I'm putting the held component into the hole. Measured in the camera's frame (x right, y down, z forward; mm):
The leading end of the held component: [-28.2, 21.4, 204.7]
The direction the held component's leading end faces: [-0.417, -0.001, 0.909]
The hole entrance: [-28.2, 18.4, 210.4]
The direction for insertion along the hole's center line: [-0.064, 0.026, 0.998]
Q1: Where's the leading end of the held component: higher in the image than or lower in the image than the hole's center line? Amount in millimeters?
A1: lower, 3.2 mm
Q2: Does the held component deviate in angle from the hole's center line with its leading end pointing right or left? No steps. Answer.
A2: left
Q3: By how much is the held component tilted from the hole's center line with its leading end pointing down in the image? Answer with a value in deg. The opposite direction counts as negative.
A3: -1.4
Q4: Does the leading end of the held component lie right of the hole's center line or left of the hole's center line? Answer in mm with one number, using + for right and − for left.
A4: -0.4
